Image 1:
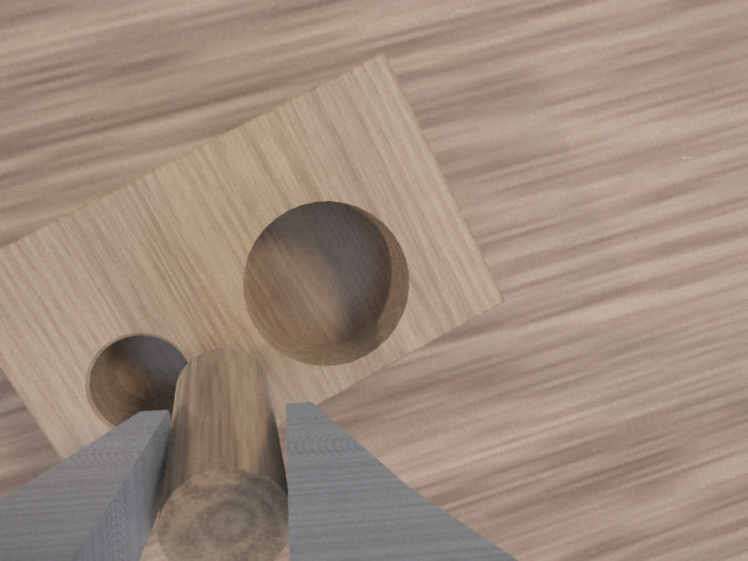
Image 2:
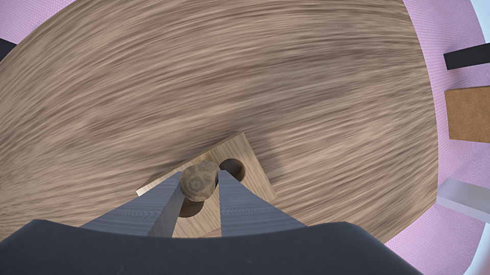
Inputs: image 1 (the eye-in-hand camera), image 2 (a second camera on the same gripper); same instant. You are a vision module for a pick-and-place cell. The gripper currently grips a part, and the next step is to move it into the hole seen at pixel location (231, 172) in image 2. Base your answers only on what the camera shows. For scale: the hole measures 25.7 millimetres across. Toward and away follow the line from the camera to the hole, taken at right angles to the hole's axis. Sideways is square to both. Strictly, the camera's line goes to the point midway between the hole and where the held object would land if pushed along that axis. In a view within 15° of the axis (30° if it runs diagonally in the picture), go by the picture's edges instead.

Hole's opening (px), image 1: (141, 385)
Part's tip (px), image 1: (223, 391)
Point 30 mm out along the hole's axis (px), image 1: (115, 423)
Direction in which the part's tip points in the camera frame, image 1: [-0.22, -0.27, 0.94]
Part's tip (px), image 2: (208, 173)
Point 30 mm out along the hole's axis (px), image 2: (233, 181)
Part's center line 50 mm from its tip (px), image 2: (198, 182)
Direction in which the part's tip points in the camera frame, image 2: [-0.04, 0.08, 1.00]
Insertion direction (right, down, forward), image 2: [-0.12, -0.06, 0.99]
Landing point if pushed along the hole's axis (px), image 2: (208, 172)
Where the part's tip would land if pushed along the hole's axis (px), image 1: (225, 384)
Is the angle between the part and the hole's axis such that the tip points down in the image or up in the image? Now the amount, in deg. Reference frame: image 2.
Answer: Down, 8°
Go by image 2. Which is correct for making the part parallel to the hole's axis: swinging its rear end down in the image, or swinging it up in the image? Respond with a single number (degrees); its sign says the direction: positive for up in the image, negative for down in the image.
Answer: -8
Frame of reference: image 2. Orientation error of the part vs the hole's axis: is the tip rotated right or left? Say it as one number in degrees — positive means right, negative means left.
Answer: 4
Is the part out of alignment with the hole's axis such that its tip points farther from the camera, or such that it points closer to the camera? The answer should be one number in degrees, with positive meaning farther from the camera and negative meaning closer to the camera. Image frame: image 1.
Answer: -6
